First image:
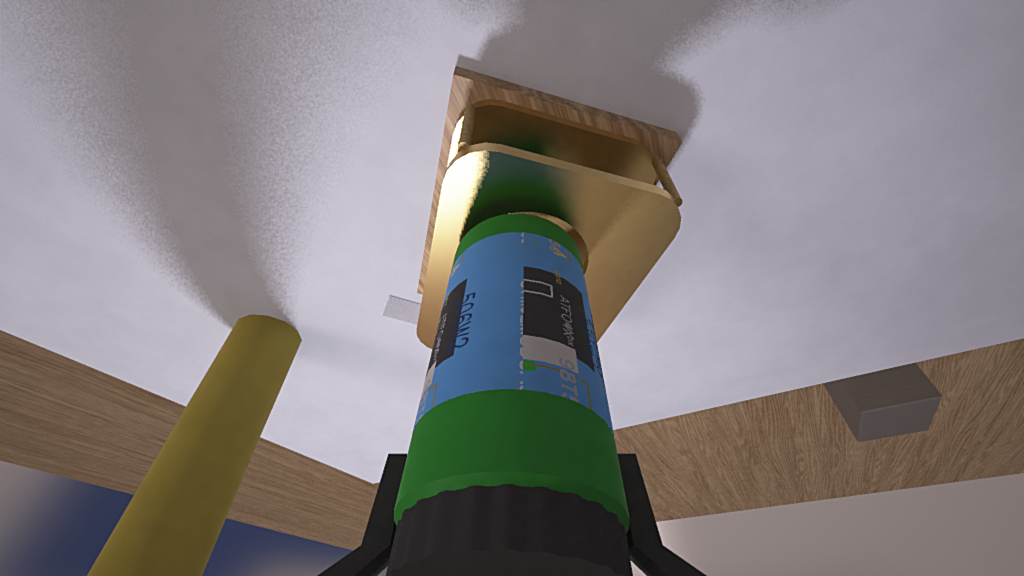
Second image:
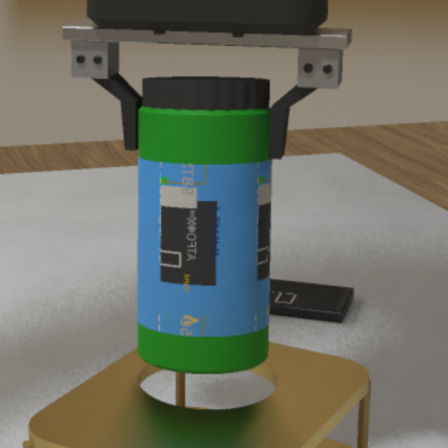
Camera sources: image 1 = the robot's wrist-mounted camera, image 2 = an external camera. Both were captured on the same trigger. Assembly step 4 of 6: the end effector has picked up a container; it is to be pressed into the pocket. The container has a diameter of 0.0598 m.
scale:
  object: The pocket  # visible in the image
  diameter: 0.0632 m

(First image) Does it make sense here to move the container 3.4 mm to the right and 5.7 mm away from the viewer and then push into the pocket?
No. Tilt the container's back end 7° away from the viewer, pivoting on its leading end. Then make that move, and push it straight in.

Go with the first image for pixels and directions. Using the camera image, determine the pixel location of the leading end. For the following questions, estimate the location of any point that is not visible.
(517, 267)

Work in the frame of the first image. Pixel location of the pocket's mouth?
(524, 264)

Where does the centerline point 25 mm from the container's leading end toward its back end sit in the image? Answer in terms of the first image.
(516, 302)

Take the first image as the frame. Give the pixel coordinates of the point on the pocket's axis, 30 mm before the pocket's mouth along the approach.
(526, 310)

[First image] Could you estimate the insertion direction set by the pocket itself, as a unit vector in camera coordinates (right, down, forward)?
[0.00, -0.72, 0.69]

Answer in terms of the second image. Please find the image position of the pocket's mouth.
(207, 378)

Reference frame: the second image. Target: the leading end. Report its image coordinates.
(202, 356)

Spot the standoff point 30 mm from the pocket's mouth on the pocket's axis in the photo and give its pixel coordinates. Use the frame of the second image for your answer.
(208, 316)

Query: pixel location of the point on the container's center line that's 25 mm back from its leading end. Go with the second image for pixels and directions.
(203, 302)

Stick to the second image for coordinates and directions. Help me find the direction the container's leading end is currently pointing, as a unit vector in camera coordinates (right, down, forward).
[0.00, 0.99, 0.11]

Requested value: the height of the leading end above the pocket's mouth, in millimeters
8.1

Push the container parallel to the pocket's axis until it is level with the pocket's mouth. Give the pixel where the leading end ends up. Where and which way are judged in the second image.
(202, 373)

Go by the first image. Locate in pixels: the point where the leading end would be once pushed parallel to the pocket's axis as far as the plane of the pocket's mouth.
(517, 256)
